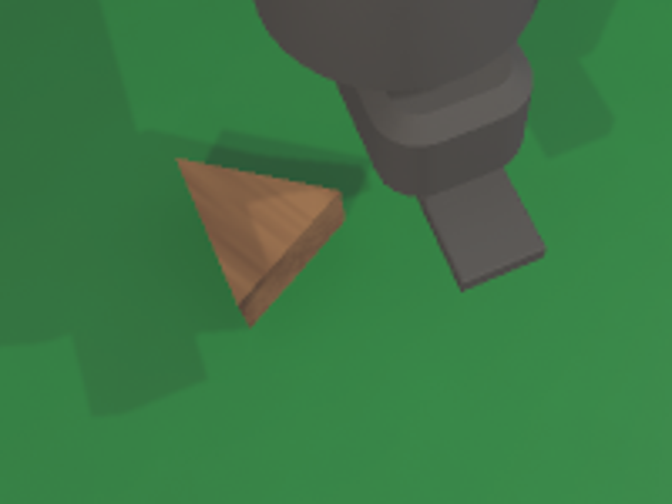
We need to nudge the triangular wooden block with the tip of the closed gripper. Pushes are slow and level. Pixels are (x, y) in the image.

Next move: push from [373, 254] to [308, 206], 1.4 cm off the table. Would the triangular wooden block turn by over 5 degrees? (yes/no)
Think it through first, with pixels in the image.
In the image, it goes mostly left.
The center of mass is at [256, 230]. Projected to the push's height, it's at [253, 223].
The push's line passes above the center of mass.
Pushing left, above the center of mass, turns it counterclockwise.
Answer: yes
